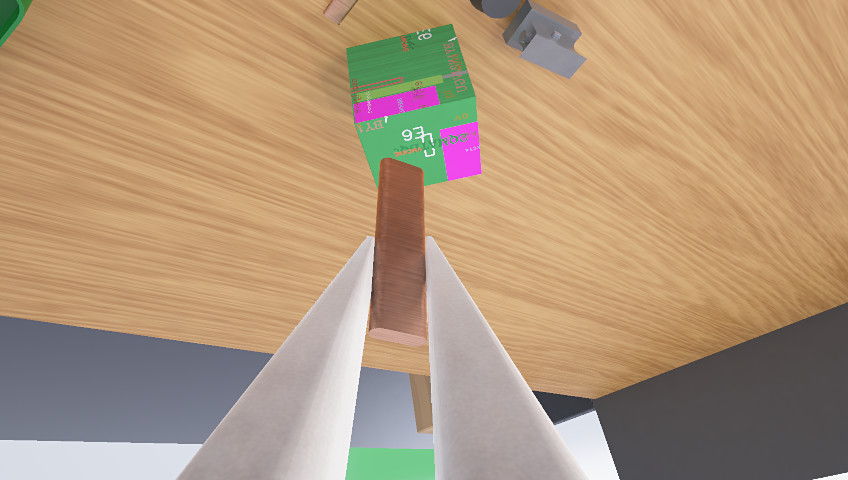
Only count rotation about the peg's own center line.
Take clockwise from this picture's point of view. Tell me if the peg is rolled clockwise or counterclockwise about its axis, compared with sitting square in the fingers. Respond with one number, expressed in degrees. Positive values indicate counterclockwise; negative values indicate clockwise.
-23.4
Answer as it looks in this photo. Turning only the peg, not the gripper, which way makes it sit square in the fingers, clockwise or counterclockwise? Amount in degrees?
counterclockwise, 23.4°
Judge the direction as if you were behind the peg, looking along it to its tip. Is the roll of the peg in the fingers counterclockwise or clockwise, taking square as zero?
clockwise
